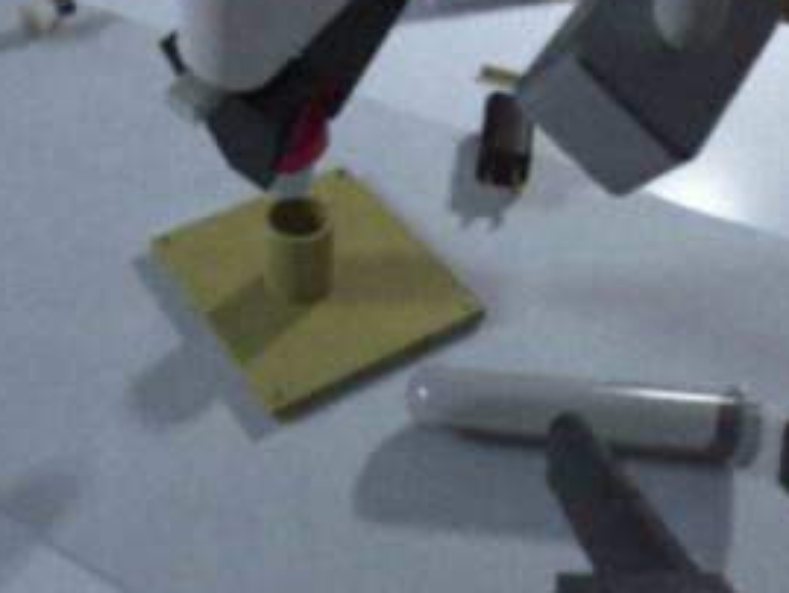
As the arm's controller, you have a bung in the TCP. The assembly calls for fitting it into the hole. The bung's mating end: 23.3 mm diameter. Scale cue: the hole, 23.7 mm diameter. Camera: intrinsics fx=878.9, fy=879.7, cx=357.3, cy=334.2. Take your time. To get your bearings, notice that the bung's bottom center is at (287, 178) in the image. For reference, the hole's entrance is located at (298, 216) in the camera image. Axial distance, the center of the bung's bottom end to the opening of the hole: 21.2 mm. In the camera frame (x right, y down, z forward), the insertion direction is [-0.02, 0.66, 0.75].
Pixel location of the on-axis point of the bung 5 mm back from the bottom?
(286, 169)
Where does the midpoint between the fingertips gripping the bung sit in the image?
(285, 140)
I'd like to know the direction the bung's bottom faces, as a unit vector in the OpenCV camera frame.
[0.03, 0.50, 0.87]
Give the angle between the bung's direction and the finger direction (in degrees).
13
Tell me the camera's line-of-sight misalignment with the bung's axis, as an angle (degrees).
40
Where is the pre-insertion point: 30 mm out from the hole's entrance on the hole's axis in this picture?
(295, 150)
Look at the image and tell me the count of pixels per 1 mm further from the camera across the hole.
1.8
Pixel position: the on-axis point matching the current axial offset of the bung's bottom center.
(296, 170)
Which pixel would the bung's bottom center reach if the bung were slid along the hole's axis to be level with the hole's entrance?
(289, 223)
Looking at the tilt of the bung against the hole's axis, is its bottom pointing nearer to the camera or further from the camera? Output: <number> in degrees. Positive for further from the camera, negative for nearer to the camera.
11
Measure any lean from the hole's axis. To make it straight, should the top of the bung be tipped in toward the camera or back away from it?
It should be tipped 11 degrees back away from the camera.
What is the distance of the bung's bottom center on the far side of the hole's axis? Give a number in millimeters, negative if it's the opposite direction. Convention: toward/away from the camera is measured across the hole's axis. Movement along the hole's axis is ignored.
-4
